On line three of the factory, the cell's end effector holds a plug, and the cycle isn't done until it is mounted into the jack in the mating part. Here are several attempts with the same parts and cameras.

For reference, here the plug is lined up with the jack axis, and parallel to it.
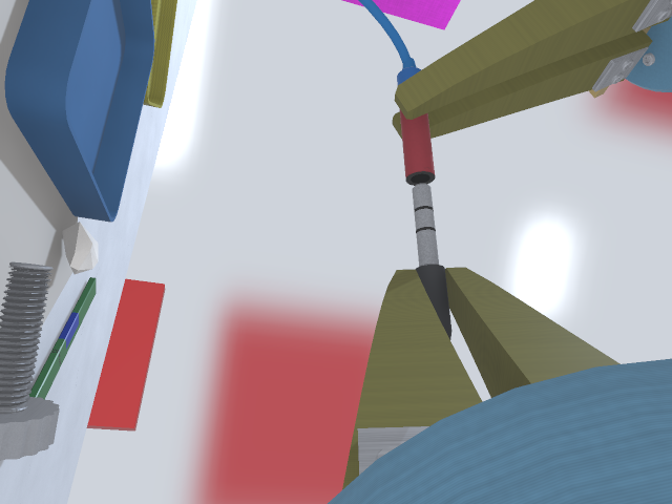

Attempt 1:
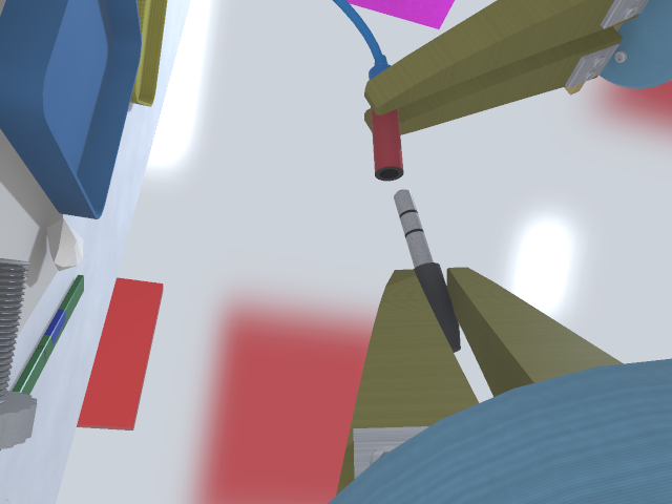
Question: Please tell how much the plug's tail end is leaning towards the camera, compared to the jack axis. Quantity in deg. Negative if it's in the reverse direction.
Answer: 5
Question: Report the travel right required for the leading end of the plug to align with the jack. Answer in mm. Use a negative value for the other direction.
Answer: -3.8
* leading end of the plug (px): [401, 193]
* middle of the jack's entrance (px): [389, 173]
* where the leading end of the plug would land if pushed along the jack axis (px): [400, 177]

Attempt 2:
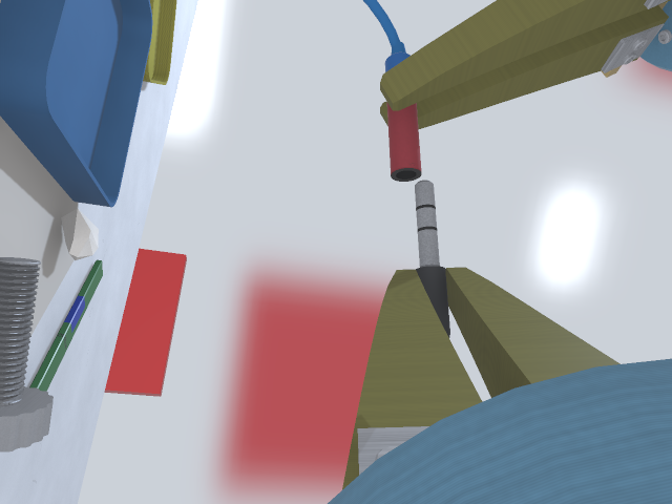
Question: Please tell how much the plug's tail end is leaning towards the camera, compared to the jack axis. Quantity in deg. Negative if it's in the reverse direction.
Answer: -1
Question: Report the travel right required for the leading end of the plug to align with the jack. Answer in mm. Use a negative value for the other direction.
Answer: -5.6
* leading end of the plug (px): [423, 182]
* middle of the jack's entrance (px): [406, 174]
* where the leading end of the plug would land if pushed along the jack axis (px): [423, 182]

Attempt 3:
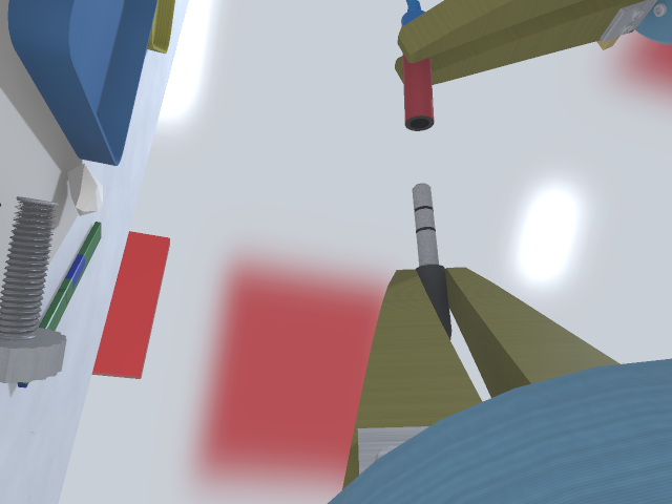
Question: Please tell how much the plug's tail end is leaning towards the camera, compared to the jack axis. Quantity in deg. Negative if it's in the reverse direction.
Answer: 4
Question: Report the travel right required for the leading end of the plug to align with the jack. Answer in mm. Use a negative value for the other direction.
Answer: 0.4
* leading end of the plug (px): [421, 186]
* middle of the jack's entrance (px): [419, 123]
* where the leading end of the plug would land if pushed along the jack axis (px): [418, 129]

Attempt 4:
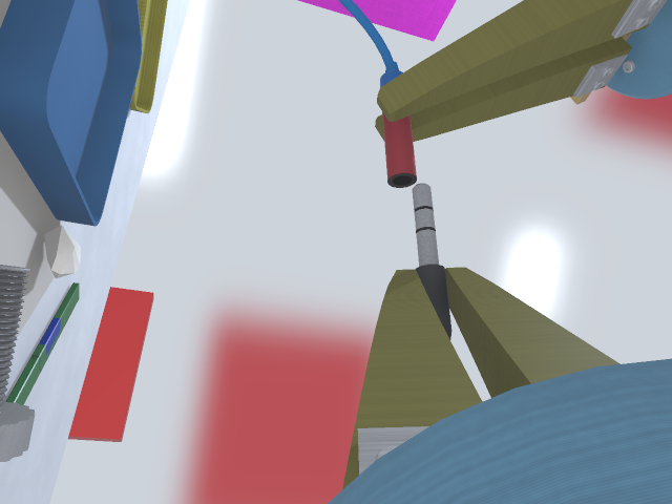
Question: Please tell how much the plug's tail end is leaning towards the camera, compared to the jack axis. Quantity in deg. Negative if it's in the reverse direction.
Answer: -1
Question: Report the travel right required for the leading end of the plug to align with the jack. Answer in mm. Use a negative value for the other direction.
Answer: -6.2
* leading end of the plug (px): [421, 186]
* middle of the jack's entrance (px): [402, 180]
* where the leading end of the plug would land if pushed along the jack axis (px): [420, 180]

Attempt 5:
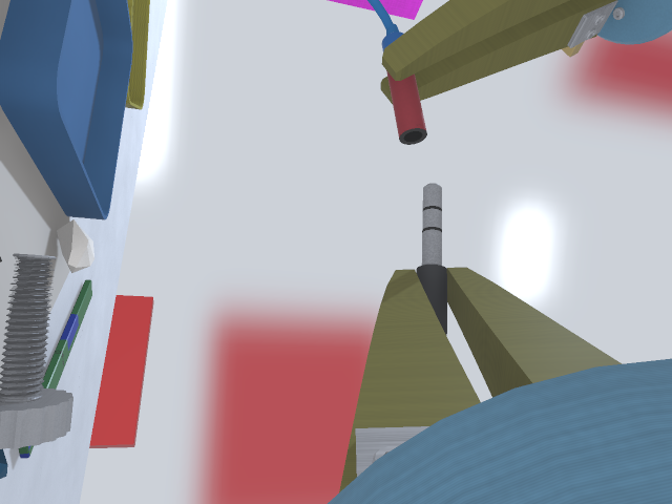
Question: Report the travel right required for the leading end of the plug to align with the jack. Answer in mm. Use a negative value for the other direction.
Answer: -3.1
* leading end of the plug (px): [432, 186]
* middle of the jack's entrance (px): [413, 136]
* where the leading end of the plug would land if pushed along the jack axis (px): [422, 135]

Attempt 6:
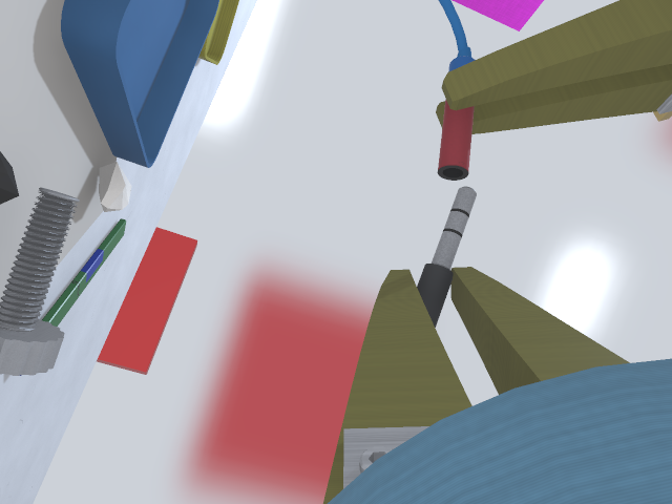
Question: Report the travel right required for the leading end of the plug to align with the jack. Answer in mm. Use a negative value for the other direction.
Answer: -5.5
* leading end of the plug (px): [468, 189]
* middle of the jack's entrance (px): [452, 173]
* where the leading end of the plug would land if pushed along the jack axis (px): [469, 181]

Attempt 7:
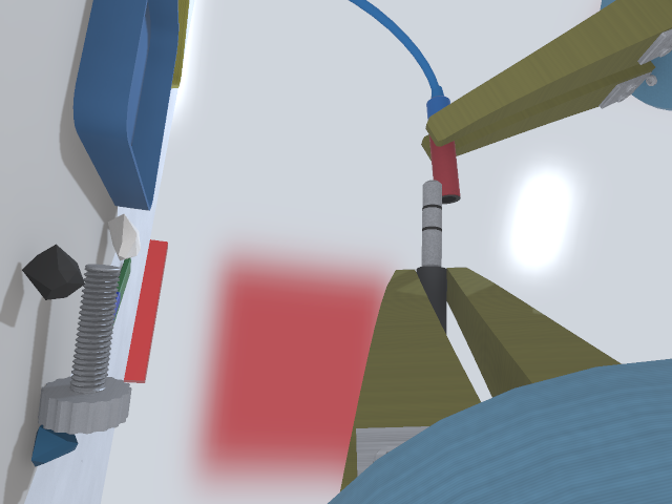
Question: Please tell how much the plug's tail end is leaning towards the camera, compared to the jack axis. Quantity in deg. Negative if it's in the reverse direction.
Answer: 1
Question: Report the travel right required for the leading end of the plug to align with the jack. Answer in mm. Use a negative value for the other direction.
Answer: 4.9
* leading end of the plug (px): [432, 182]
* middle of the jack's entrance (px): [447, 199]
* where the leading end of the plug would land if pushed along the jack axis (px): [431, 167]
